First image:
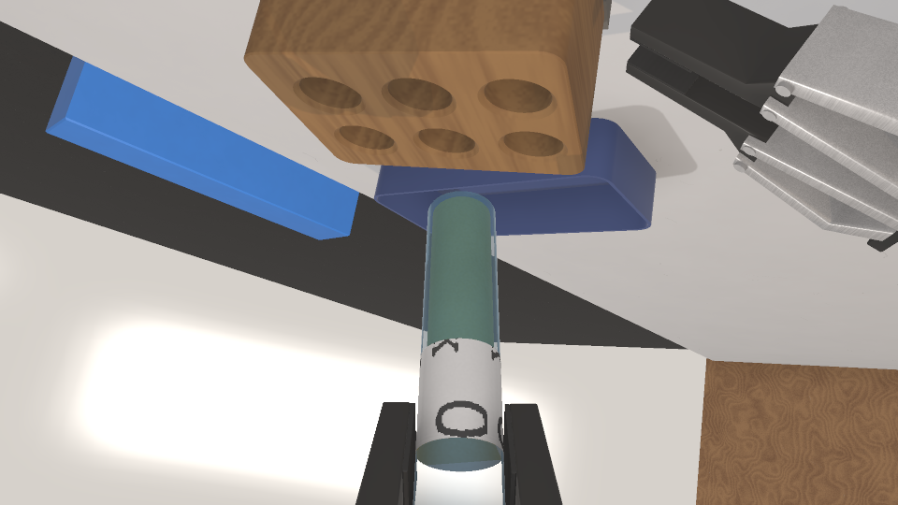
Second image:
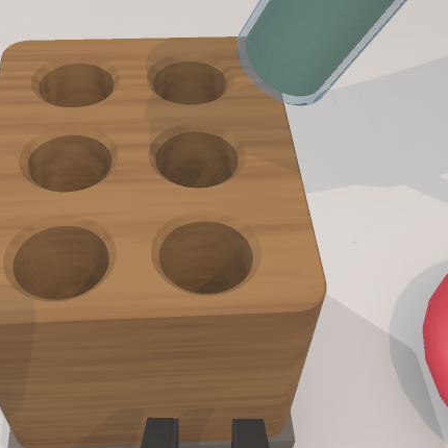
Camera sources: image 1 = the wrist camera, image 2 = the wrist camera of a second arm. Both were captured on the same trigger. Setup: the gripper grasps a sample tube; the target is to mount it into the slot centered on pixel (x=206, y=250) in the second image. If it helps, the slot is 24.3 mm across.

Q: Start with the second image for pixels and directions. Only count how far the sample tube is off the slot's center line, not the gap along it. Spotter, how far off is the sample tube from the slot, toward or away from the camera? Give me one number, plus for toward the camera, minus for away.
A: -11 mm

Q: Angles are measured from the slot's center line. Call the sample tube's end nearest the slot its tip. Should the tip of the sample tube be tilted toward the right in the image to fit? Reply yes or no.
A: yes

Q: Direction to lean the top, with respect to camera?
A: Away from the camera.

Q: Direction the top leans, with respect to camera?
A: Toward the camera.

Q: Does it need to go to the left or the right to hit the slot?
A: left
